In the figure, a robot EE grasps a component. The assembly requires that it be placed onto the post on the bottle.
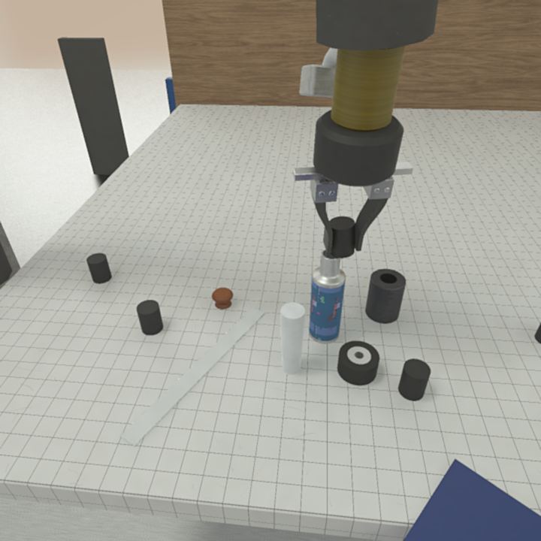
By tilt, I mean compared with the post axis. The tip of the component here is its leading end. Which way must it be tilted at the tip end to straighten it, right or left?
left

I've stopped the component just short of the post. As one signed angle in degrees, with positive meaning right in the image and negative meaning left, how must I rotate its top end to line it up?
5.6°

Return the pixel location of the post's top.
(330, 253)

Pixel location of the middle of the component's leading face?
(342, 251)

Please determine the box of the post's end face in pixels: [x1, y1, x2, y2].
[320, 248, 340, 259]

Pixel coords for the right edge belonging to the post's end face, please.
(340, 254)

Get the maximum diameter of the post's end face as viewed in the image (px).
20 px

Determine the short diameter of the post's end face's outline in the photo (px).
11 px

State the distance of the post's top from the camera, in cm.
39.0 cm

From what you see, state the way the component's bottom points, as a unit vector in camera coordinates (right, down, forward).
[0.11, 0.80, 0.59]

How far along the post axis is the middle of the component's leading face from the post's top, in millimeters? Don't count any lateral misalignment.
1.6 mm

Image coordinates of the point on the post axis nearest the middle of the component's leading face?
(330, 252)

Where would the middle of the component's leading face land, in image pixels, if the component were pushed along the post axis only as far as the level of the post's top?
(341, 252)
